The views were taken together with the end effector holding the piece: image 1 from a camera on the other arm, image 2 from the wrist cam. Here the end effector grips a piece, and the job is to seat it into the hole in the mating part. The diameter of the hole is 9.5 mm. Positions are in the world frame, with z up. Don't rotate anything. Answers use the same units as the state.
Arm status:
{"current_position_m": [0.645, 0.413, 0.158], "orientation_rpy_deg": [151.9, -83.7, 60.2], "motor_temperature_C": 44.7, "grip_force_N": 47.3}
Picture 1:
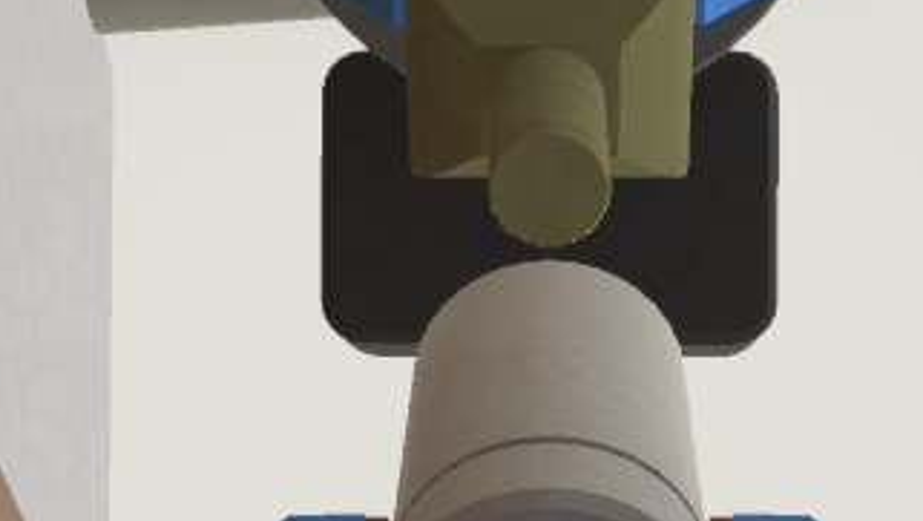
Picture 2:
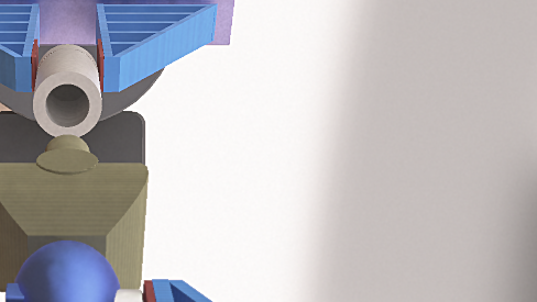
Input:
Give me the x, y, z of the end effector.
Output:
[0.645, 0.413, 0.158]
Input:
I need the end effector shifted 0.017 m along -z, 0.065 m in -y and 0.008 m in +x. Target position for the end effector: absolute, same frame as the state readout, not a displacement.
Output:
[0.653, 0.348, 0.141]
